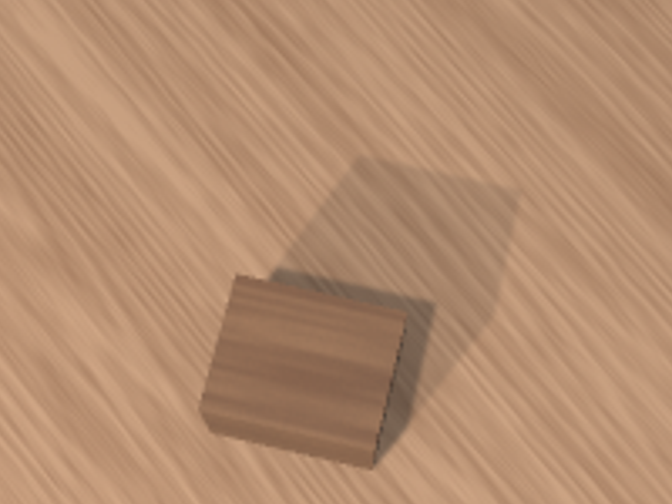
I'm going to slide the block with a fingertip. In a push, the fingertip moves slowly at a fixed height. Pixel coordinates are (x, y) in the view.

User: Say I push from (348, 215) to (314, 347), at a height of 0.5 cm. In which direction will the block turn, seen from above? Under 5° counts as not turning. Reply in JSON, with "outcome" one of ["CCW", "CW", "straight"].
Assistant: {"outcome": "straight"}
